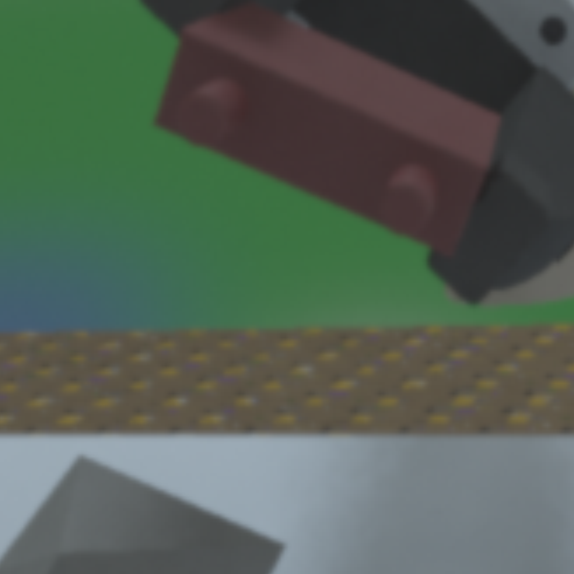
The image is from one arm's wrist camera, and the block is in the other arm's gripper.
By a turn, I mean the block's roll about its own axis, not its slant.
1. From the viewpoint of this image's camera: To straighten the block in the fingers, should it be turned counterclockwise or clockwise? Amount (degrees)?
19.2° clockwise

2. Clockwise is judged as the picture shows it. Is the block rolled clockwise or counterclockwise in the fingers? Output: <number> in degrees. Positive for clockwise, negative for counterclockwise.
-19.2

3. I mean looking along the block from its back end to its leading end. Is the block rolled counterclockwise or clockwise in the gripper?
clockwise

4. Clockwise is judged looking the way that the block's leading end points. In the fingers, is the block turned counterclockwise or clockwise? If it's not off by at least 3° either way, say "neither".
clockwise
